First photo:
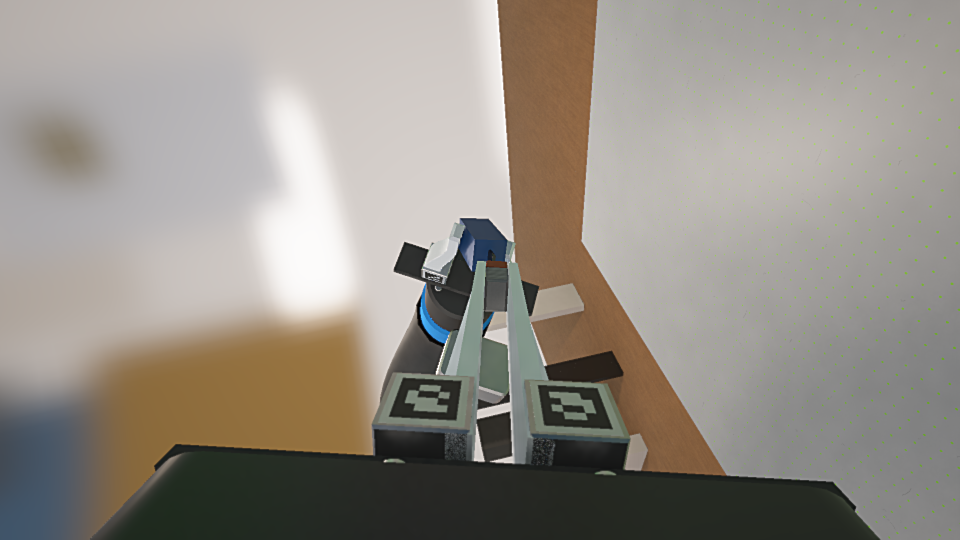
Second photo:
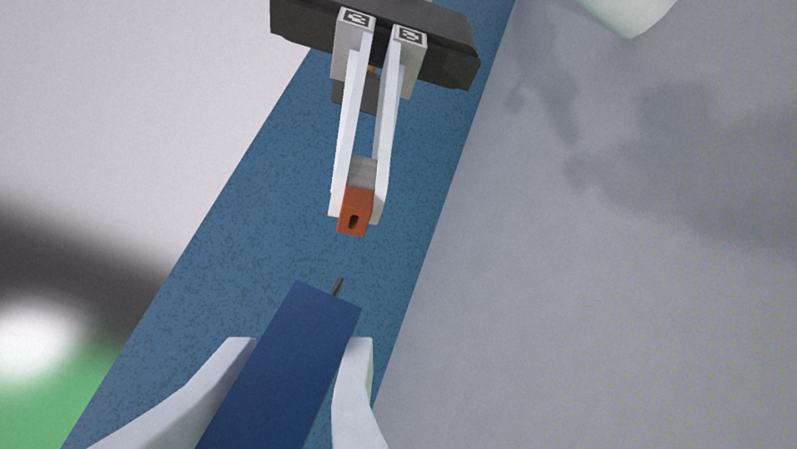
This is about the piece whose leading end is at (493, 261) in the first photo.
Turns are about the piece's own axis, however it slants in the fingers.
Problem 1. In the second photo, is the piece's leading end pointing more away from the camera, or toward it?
Away
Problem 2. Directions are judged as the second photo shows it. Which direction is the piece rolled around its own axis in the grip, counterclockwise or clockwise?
Clockwise
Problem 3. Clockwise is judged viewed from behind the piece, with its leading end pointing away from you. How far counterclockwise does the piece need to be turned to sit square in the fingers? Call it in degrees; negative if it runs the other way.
13
